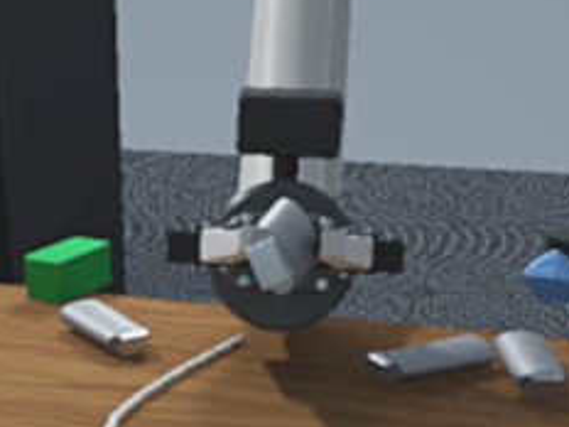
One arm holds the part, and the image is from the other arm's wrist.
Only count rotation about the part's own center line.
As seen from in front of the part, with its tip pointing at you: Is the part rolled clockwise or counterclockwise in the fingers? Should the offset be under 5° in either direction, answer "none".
Counterclockwise

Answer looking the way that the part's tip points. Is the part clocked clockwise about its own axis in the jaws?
Yes

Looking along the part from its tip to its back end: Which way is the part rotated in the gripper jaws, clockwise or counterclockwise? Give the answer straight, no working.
Counterclockwise

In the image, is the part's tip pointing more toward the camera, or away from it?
Toward

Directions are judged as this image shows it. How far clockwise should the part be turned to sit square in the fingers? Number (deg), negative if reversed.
28
